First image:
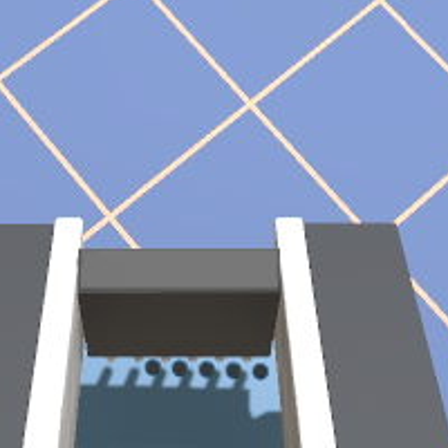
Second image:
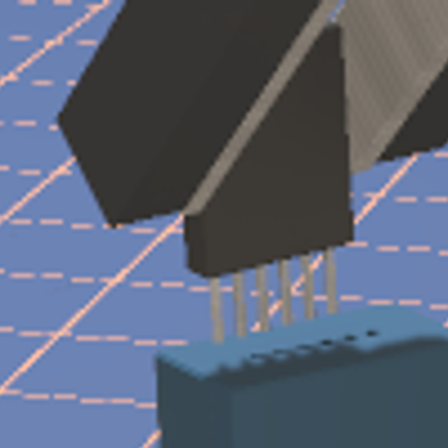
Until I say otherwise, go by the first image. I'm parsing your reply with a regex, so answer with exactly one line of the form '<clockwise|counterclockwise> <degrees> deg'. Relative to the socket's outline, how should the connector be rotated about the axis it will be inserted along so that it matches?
clockwise 2 deg

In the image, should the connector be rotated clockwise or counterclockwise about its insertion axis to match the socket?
clockwise

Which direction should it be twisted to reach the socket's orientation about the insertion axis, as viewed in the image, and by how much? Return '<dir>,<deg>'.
clockwise,2

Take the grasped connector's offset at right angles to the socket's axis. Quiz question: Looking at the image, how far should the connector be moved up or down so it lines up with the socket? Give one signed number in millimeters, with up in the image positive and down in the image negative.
-1 mm

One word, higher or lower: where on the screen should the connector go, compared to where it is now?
lower

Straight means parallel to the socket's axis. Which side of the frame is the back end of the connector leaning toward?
Left

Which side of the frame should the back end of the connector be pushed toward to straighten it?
Right

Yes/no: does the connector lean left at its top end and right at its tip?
yes

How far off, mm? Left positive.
4 mm

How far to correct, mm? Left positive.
-4 mm

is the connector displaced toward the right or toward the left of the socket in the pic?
toward the left
